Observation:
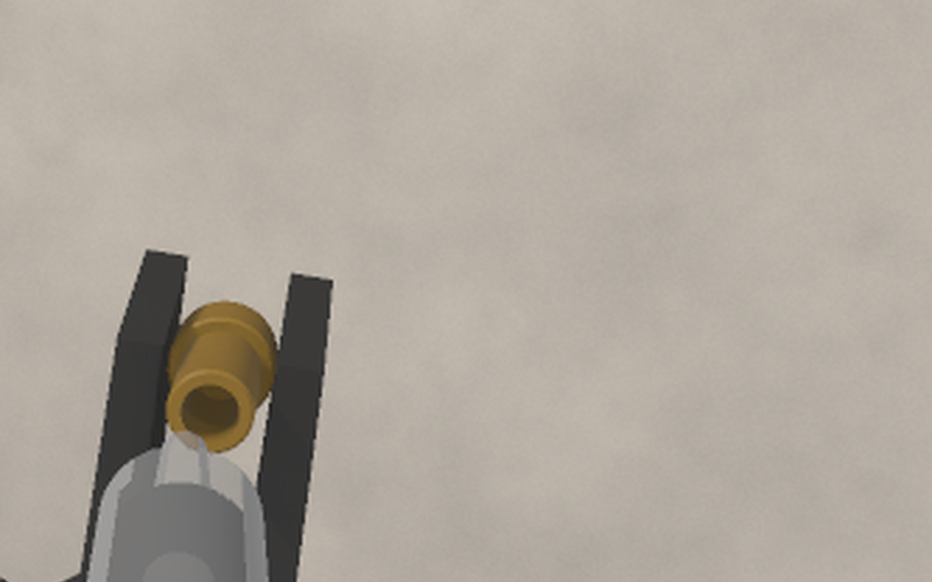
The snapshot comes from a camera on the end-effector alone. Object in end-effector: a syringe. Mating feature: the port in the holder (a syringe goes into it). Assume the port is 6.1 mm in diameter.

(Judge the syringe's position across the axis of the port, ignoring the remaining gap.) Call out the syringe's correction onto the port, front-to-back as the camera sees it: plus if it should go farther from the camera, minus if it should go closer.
-1.7 mm

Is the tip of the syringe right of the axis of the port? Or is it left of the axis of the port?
left

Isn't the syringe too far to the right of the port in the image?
No

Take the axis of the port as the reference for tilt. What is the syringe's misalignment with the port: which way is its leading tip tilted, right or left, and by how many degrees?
Left, 4 degrees

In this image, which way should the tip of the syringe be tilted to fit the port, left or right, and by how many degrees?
Right, 4 degrees
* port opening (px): (210, 413)
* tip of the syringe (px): (184, 452)
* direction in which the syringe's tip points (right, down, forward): [-0.05, -0.33, 0.94]
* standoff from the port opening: 9.0 mm
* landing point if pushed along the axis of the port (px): (192, 424)
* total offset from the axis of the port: 2.2 mm
